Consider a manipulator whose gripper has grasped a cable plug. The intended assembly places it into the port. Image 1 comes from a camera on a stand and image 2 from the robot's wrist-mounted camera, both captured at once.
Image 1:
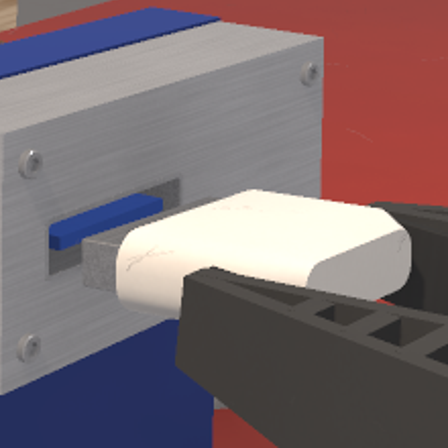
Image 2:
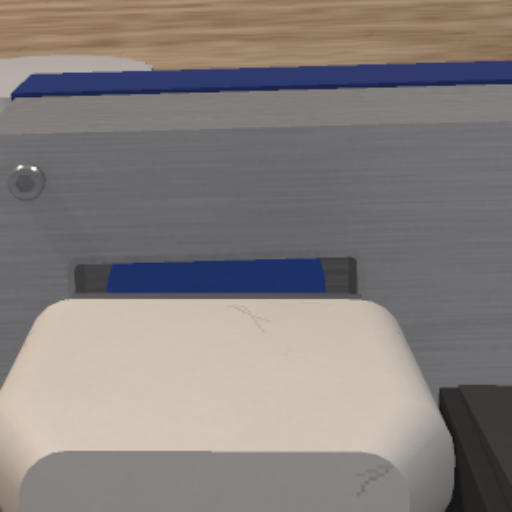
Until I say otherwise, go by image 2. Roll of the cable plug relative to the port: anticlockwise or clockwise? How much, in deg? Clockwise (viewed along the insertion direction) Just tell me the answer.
clockwise, 1.7°
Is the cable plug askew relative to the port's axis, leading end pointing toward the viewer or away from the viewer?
away
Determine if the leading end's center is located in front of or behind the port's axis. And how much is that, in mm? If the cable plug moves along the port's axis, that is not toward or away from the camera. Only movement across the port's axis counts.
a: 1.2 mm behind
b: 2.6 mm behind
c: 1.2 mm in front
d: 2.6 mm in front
a
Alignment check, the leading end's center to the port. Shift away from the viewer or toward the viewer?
toward
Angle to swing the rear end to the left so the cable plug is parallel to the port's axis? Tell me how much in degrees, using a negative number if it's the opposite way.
-0.3
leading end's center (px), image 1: x=147, y=239
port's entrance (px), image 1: x=116, y=224
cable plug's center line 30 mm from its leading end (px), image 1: x=315, y=268
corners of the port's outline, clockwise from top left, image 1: x=48, y=224, x=180, y=176, x=179, y=224, x=48, y=276
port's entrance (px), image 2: x=216, y=292
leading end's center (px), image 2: x=216, y=323
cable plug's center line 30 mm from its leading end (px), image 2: x=214, y=458
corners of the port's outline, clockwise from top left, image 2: x=73, y=264, x=356, y=256, x=357, y=321, x=76, y=328
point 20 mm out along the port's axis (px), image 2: x=216, y=371
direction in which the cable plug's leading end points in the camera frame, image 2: [0.01, -0.07, 1.00]
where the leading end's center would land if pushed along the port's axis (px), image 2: x=216, y=302
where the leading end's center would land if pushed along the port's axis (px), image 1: x=116, y=232
